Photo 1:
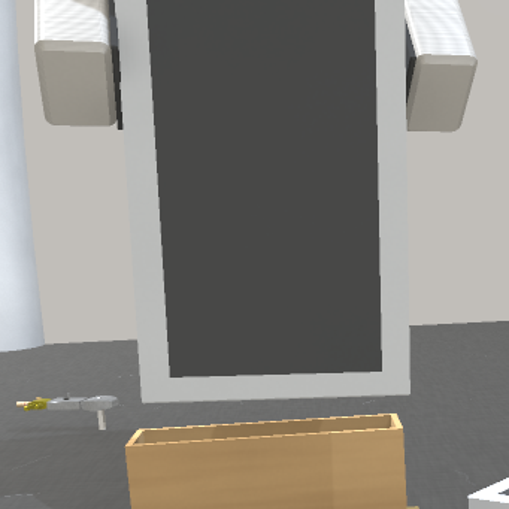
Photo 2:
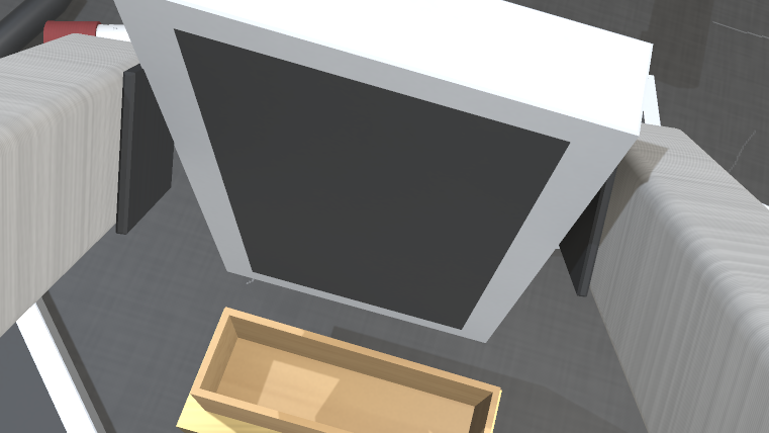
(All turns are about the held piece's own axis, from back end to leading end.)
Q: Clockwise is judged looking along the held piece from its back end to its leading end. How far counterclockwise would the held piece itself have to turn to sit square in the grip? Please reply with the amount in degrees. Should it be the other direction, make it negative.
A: 8
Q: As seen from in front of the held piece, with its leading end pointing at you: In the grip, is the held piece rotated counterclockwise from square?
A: Yes
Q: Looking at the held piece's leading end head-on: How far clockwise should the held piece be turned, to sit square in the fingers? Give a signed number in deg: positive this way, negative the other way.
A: 8
